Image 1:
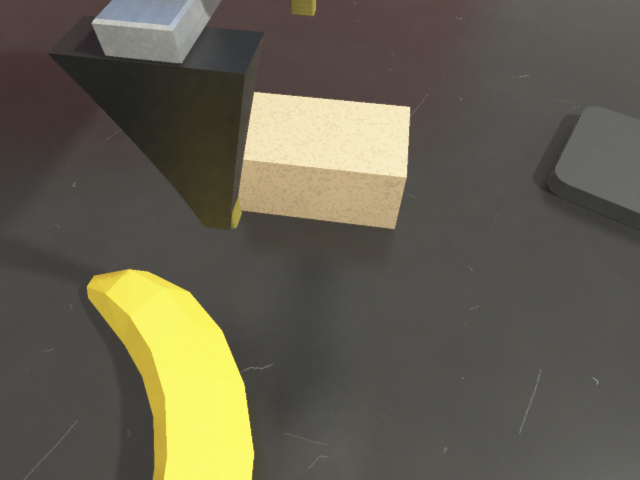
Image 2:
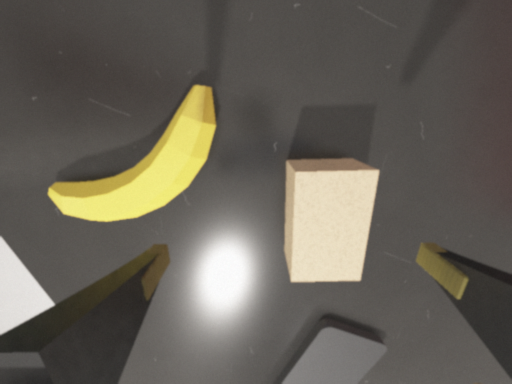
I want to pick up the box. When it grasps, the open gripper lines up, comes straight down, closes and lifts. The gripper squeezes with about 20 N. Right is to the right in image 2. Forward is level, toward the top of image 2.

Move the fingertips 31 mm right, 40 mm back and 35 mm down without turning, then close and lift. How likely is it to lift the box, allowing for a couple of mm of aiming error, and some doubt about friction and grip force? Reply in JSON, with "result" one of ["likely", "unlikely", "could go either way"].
{"result": "unlikely"}

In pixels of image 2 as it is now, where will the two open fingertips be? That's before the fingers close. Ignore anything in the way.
(248, 273) and (410, 273)

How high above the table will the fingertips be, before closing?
38 mm
